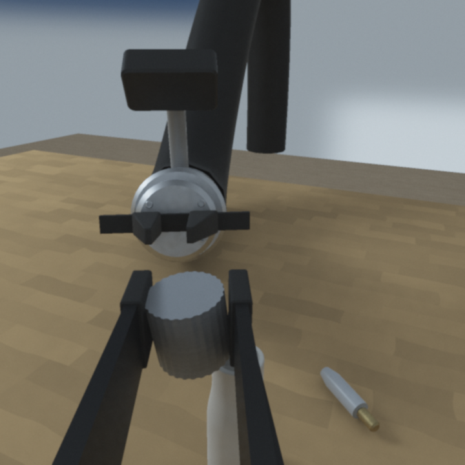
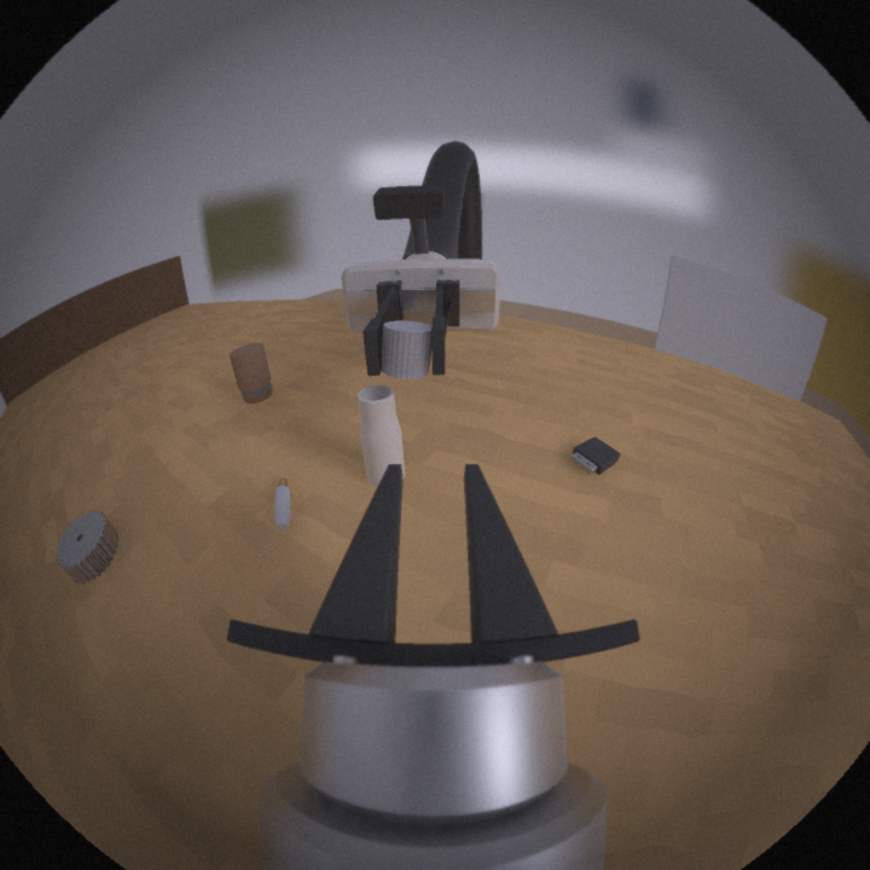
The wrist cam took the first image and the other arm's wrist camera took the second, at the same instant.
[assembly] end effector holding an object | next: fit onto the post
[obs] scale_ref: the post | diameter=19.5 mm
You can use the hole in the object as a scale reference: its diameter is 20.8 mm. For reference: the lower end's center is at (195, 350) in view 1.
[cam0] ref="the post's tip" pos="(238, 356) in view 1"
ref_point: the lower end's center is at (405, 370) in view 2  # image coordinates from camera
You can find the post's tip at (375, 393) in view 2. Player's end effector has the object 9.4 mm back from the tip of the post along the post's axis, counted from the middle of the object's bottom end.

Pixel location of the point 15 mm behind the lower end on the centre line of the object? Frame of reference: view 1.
(188, 316)

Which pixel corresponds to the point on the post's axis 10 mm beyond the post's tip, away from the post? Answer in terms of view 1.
(238, 334)

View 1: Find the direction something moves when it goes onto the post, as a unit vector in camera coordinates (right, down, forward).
[-0.01, 0.92, 0.39]

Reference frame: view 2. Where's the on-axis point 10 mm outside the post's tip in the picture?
(373, 375)

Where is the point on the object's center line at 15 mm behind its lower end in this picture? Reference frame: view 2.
(407, 343)

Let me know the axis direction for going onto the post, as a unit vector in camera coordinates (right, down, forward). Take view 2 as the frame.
[0.02, 0.82, 0.57]

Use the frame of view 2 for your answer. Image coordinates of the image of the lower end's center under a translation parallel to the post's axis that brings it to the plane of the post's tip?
(406, 386)

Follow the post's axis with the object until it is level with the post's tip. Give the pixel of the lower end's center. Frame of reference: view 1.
(195, 372)

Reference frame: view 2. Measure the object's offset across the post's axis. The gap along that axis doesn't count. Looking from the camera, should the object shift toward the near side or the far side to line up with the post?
Near side

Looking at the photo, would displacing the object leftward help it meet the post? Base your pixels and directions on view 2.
Yes

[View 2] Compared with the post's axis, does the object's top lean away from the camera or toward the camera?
away

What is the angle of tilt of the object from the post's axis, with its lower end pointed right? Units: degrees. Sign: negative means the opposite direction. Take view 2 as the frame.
-8

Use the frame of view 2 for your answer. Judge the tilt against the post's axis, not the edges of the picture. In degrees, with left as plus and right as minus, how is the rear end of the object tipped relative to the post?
-8°
